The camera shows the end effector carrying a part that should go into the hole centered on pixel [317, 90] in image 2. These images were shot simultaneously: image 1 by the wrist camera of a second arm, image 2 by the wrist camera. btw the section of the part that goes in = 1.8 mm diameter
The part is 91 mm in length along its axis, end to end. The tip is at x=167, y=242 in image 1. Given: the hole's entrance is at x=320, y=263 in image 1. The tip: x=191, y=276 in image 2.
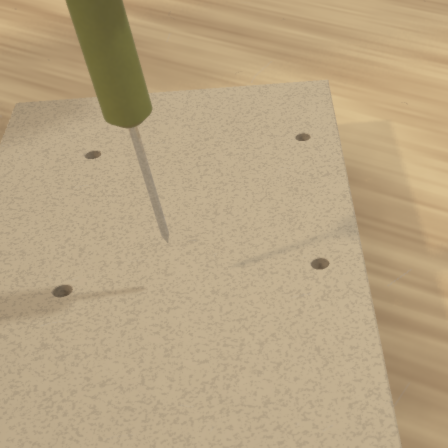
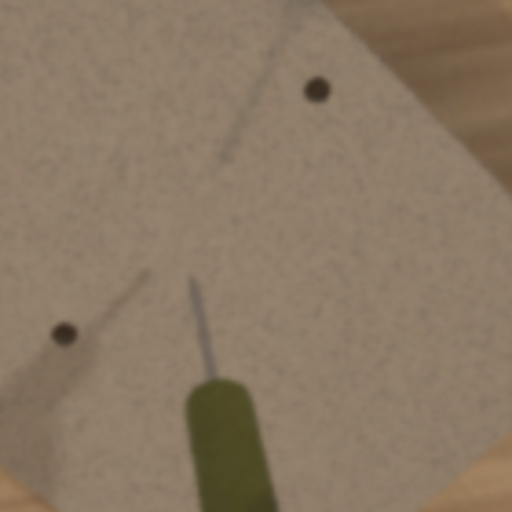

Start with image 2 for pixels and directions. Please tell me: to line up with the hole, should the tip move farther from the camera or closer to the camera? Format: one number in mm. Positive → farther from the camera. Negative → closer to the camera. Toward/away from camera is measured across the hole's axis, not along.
-18
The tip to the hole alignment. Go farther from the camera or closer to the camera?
Closer
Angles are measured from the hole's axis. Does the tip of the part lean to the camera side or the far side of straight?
It leans to the camera side, by 6°.
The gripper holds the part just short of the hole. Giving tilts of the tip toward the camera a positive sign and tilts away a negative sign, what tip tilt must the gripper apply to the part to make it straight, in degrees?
-6°
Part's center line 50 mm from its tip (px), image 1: x=107, y=44
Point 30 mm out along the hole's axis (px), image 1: x=311, y=155
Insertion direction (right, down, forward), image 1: [-0.01, 0.81, 0.58]
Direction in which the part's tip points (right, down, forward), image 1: [0.03, 0.75, 0.67]
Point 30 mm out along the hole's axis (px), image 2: x=352, y=150
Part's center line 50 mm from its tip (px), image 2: x=232, y=476
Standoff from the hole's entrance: 13 mm
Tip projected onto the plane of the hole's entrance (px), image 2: x=186, y=244
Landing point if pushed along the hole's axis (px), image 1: x=176, y=287
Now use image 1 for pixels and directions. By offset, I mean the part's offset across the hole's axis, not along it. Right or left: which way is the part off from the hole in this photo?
It's off to the left.
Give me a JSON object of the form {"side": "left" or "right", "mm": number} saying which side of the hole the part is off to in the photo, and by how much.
{"side": "left", "mm": 33}
